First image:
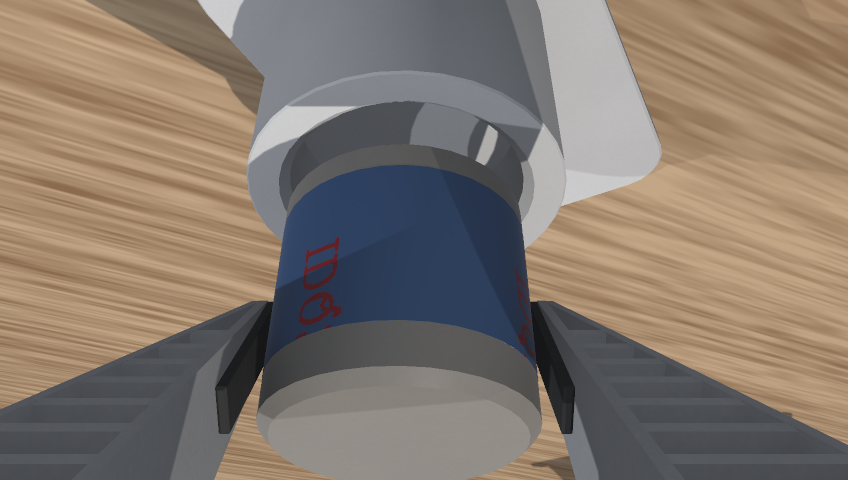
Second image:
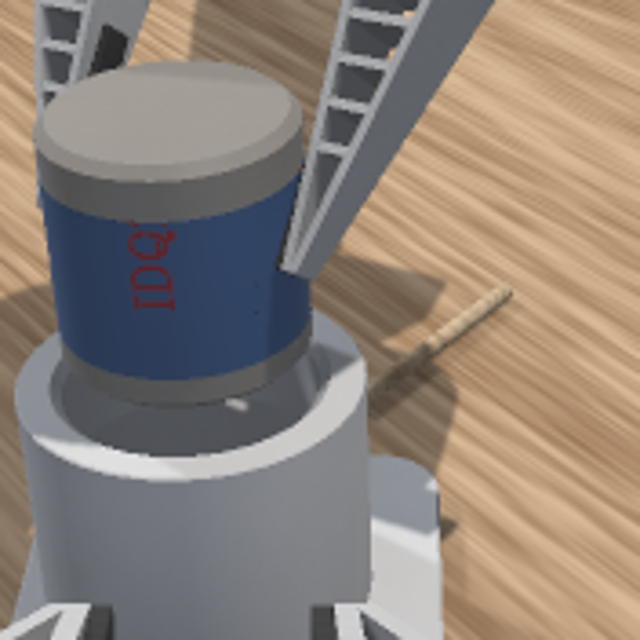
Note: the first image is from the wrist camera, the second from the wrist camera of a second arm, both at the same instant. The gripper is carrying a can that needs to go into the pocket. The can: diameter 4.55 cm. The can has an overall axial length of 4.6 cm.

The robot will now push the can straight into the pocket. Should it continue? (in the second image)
No. Move the can 1 mm to the near side. Then push it straight in.
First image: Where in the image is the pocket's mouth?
(407, 196)
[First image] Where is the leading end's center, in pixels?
(404, 218)
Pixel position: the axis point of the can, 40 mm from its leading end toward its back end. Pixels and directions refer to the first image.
(400, 408)
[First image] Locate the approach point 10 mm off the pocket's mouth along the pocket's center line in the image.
(406, 235)
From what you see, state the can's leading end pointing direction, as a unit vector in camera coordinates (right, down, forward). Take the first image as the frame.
[0.00, -0.80, 0.60]
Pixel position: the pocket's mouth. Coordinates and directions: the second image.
(190, 376)
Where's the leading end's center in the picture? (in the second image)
(187, 344)
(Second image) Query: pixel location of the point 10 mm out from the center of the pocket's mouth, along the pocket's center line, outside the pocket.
(185, 328)
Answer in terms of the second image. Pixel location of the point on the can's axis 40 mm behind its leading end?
(169, 141)
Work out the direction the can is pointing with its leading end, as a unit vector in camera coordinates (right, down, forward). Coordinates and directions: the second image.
[0.05, 0.83, 0.56]
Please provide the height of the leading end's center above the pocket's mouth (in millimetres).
6 mm
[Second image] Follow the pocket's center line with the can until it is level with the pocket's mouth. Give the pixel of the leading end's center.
(190, 373)
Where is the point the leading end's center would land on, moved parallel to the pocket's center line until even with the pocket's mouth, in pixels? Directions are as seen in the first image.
(404, 194)
